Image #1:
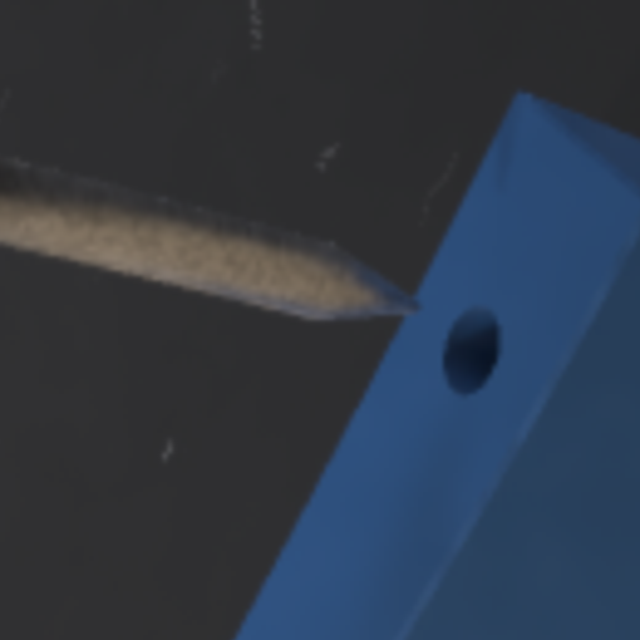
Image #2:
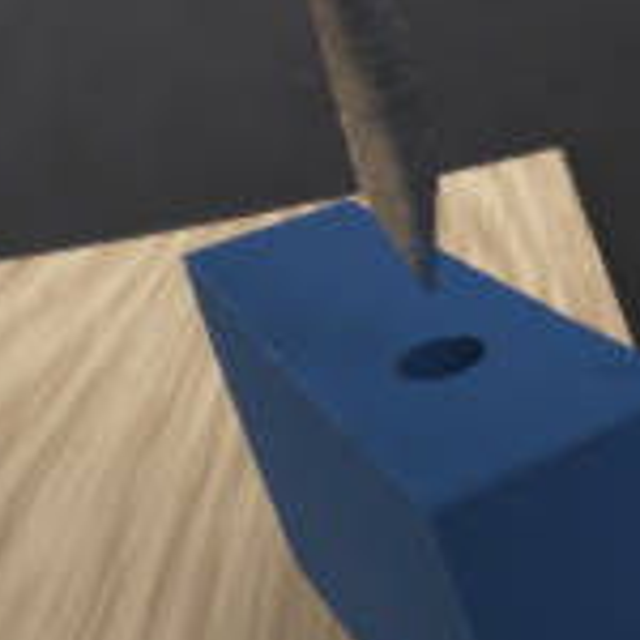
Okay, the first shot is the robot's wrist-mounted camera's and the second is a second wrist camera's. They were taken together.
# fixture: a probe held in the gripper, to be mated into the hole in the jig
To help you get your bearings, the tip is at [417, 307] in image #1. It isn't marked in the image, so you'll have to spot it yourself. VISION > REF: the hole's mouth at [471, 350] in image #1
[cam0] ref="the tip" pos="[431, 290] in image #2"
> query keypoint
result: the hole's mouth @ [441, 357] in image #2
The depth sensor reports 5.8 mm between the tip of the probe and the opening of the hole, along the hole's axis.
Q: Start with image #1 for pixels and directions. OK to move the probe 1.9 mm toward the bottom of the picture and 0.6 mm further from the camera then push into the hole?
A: Yes. It's already straight, so go ahead.
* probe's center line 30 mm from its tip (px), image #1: [11, 202]
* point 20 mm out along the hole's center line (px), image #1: [229, 286]
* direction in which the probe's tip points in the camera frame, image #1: [0.92, 0.14, 0.36]
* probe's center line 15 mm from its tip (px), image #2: [371, 77]
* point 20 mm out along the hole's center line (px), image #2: [362, 87]
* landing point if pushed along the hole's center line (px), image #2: [454, 365]
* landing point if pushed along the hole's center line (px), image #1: [482, 326]

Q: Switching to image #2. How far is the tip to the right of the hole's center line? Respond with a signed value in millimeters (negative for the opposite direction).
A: +0.7

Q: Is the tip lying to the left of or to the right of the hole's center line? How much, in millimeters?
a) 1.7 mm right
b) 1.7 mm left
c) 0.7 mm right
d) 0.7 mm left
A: c
